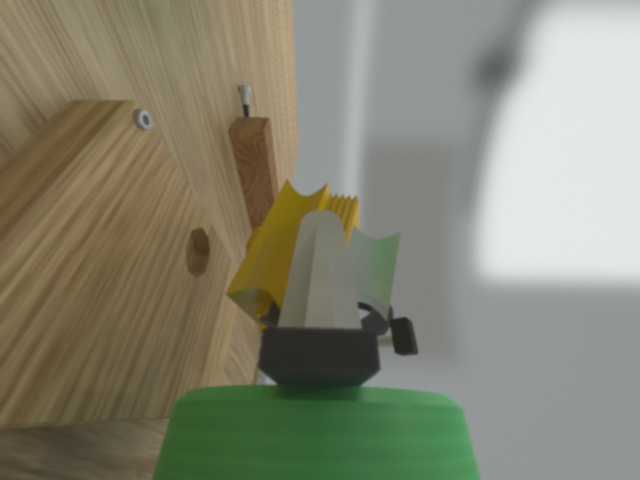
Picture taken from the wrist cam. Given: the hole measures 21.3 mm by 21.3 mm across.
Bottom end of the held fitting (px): (258, 249)
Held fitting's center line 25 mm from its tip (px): (311, 258)
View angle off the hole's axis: 64°
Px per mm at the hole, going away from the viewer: 1.1
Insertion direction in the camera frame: [-1.00, -0.02, 0.01]
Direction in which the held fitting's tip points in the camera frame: [-0.95, -0.15, 0.28]
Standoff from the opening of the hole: 25.9 mm
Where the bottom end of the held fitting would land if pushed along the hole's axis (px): (200, 247)
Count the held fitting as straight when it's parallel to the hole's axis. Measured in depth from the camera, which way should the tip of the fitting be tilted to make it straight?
Toward the camera
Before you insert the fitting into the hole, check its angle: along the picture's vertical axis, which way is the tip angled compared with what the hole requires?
Up
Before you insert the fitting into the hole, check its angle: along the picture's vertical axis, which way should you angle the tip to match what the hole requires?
Down
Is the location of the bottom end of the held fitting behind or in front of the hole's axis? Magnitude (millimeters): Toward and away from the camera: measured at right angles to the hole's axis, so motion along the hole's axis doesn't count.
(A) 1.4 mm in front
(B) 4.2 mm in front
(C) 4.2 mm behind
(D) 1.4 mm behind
D
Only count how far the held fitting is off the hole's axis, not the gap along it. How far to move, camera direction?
1.4 mm toward the camera.
